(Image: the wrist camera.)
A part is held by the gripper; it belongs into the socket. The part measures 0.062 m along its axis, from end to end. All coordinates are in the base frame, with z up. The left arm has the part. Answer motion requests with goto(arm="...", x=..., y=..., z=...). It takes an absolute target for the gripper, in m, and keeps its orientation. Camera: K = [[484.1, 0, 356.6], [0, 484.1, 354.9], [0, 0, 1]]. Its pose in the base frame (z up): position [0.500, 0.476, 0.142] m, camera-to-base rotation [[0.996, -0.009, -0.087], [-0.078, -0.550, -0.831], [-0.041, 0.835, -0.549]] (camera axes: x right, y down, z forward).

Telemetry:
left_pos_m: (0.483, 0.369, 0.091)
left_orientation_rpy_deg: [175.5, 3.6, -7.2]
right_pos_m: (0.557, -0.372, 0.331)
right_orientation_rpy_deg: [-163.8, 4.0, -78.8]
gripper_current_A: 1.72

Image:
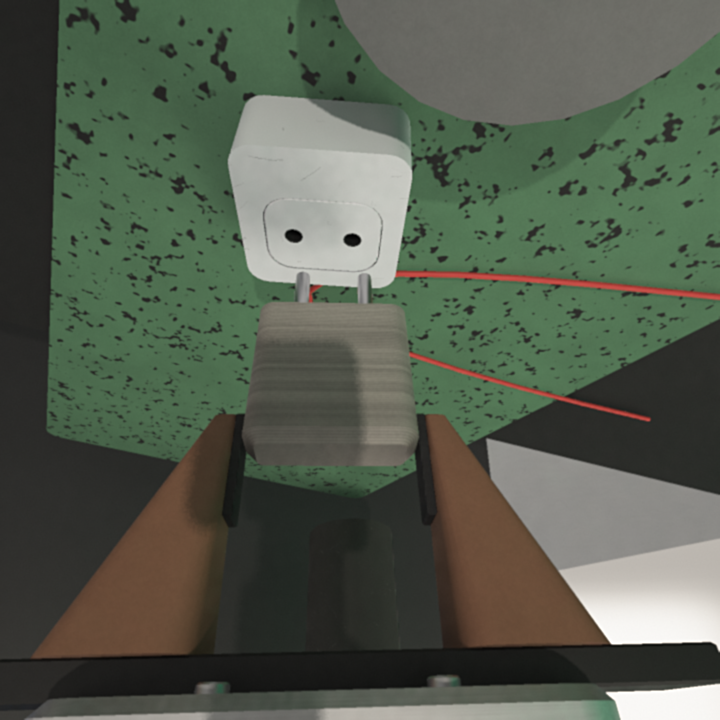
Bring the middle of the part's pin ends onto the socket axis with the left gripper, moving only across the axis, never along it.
goto(arm="left", x=0.479, y=0.372, z=0.091)
